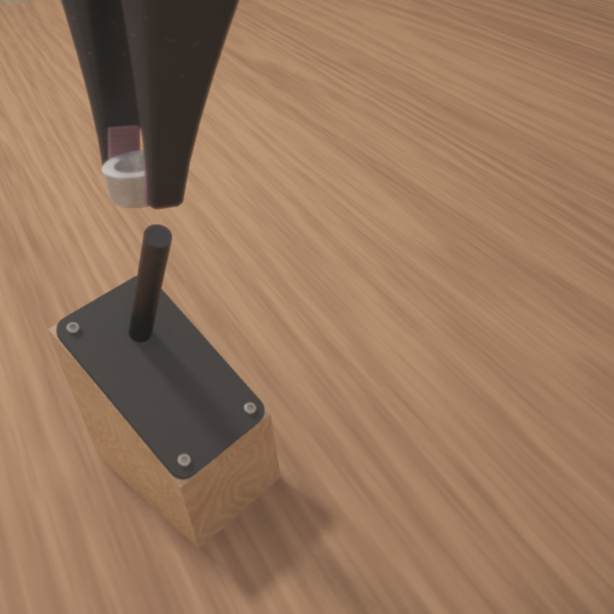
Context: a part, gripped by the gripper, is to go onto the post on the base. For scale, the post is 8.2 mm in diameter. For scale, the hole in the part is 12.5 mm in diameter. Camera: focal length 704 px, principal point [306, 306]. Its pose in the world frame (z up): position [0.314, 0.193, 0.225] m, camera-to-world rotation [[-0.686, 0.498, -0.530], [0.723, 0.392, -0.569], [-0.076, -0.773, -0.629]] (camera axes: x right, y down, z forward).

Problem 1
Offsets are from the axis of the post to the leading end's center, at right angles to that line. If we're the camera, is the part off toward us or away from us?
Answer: away from us
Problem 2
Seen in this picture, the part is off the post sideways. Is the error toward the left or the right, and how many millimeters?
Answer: Toward the left, 5 mm
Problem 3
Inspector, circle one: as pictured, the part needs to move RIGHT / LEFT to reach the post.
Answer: Right
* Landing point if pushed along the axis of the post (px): [139, 229]
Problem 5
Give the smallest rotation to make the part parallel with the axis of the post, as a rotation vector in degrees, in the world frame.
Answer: [-32, 3, -2]
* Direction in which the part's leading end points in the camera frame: [0.08, 0.83, 0.56]
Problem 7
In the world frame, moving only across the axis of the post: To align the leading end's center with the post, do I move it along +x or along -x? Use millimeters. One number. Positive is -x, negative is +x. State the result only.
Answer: 3
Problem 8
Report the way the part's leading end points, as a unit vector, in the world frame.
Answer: [0.06, 0.06, -1.00]
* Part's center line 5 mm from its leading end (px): [140, 175]
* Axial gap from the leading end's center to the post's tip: 17 mm
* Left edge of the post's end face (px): [143, 233]
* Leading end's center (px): [144, 193]
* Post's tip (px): [158, 235]
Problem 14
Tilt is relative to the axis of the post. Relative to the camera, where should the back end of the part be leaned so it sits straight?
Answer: Toward the camera
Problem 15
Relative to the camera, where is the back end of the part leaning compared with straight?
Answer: Away from the camera
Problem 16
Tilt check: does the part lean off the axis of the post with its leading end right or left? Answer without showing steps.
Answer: Right
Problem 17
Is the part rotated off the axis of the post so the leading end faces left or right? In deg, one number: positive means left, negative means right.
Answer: -20
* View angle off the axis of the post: 36 deg
